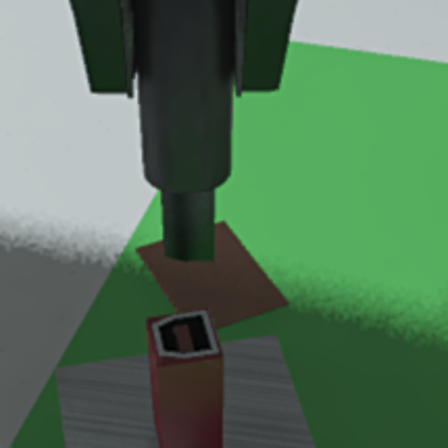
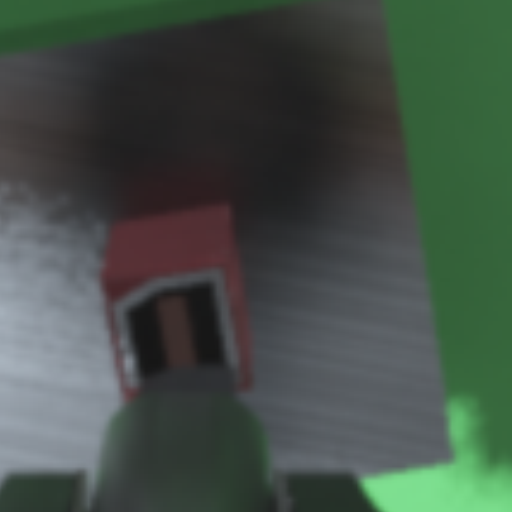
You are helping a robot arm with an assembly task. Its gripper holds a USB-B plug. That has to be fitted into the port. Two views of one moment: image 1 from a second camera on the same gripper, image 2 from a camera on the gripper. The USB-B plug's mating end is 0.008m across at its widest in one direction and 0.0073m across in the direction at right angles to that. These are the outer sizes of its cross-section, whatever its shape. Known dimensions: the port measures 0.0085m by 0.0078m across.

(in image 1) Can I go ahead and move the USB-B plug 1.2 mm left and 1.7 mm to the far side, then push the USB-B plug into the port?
Not yet. Turn the USB-B plug 10 degrees counterclockwise, as seen from its tail end. Then make that move, and push it straight in.
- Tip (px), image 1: (189, 245)
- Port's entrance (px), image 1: (184, 335)
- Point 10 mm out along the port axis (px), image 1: (182, 287)
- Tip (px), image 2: (187, 416)
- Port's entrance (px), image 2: (176, 336)
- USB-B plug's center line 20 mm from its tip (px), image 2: (183, 495)
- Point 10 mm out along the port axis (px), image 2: (174, 365)
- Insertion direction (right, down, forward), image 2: [0.02, -0.27, 0.96]
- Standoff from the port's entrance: 19.1 mm
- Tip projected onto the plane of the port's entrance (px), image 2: (190, 356)
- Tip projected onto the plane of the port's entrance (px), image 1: (191, 342)
